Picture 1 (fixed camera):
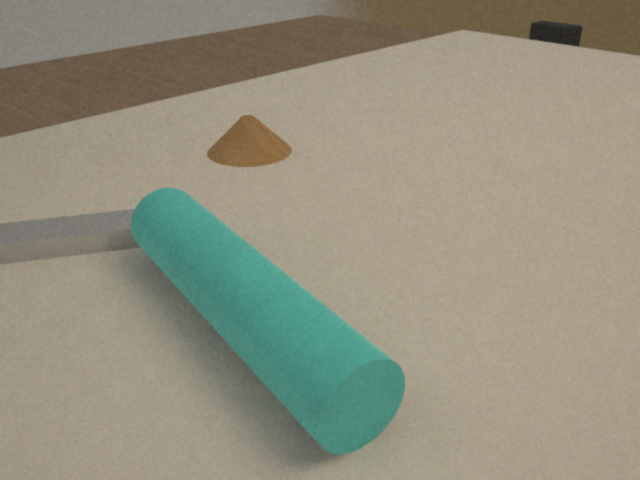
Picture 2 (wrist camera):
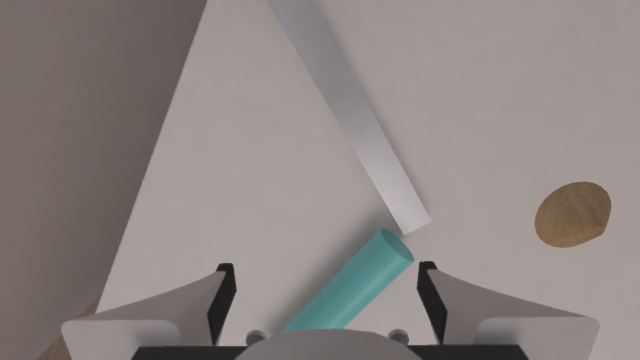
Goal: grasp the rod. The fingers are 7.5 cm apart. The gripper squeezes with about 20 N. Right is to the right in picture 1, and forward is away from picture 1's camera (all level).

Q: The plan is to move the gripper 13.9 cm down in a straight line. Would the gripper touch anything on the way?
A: No
